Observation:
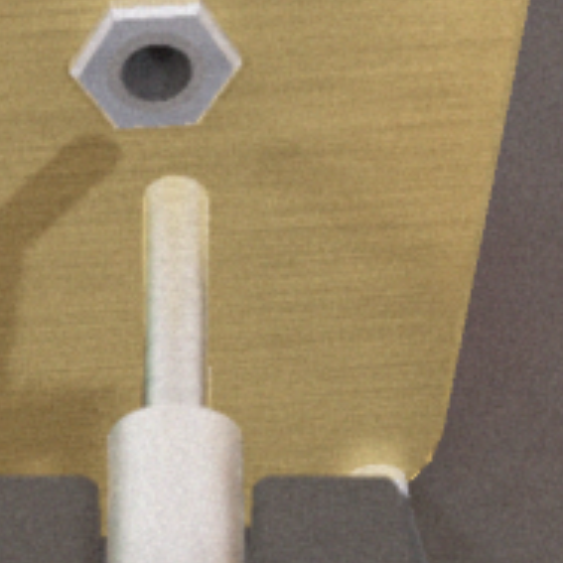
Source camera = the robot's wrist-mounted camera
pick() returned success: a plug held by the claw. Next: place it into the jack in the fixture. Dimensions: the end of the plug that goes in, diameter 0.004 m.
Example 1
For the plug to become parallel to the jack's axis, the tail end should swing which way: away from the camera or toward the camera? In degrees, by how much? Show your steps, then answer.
If it were straight, the plug would be seen about 44° from end-on
It's seen about 52° from end-on
Its tail end leans 52 - 44 = 8° away from the camera, so its leading end points toward the camera
Answer: toward, 8 degrees

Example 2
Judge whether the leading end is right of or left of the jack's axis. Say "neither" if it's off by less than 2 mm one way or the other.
neither

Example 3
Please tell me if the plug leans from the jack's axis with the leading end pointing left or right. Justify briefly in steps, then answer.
Leading end at (175, 189)
20 mm back along its center line: (175, 470)
If it were straight, that would be at (206, 439)
The difference has a component of 34.9 px left
At about 17.43 px/mm, that's 34.9 / 17.43 = 2.0 mm
Its tail end leans asin(2.0 / 20) = 6° that way, so its leading end points right
Answer: right

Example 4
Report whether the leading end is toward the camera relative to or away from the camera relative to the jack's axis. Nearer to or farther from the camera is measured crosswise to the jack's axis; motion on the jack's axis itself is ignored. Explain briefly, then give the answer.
Leading end at (175, 189), jack at (156, 73)
Gap along the axis ≈ 7.4 mm
Pushed straight in, it lands at (165, 108)
Its miss has a component of 36.6 px away from the camera
Scale that way ≈ 12.3 px/mm
Offset = 36.6 / 12.3 = 3.0 mm
Answer: away

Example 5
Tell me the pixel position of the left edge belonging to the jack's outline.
(120, 77)

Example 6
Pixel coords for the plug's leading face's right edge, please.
(197, 188)

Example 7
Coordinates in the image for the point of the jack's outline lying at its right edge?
(192, 68)

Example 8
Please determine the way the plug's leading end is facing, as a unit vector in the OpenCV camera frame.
[0.00, -0.91, 0.41]

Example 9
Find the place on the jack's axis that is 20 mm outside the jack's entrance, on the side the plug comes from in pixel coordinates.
(185, 307)

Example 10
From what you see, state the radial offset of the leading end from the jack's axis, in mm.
3.0 mm
